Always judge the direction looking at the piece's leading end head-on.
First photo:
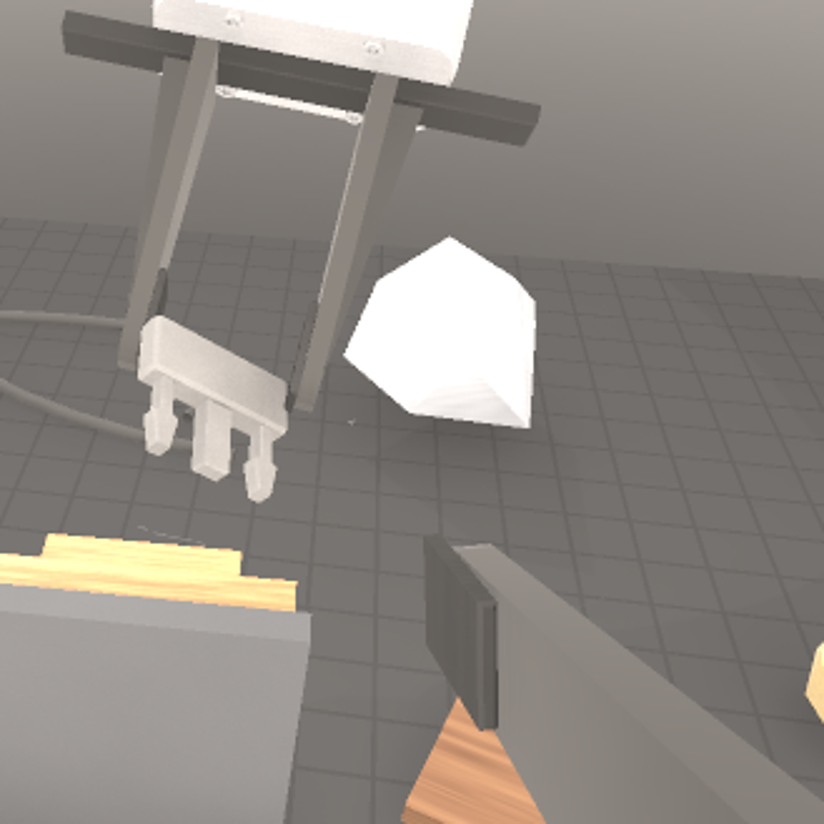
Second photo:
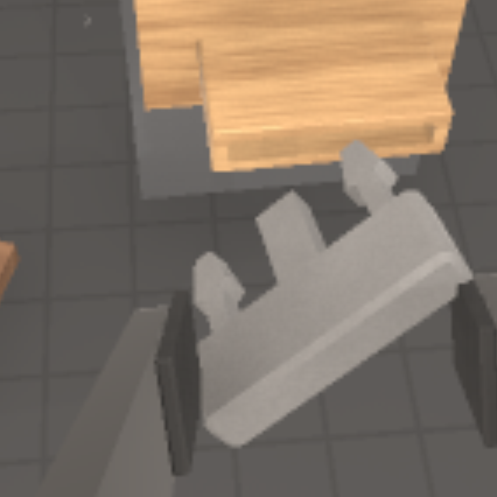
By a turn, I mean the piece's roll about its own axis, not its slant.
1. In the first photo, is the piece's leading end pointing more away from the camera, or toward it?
Toward
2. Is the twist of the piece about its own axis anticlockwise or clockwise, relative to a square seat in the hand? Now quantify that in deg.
31° clockwise
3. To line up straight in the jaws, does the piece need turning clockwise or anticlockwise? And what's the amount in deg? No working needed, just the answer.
31° anticlockwise
